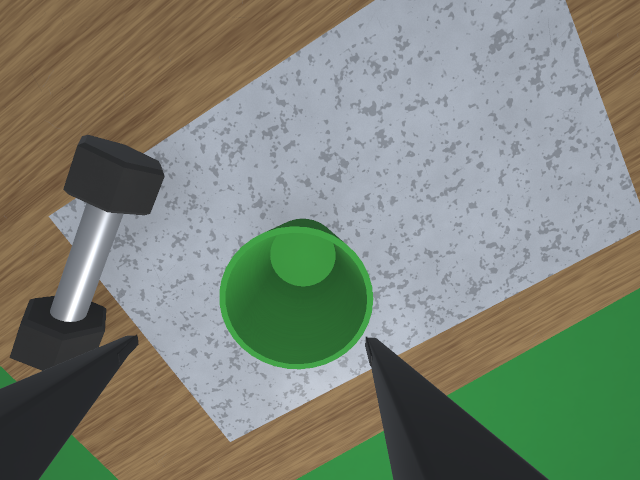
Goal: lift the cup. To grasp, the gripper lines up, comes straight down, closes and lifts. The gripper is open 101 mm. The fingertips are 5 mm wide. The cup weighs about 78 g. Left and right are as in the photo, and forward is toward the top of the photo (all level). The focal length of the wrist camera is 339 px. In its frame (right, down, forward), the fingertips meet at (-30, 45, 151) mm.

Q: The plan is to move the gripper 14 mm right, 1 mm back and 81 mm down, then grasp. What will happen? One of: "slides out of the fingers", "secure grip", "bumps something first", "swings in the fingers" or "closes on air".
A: secure grip
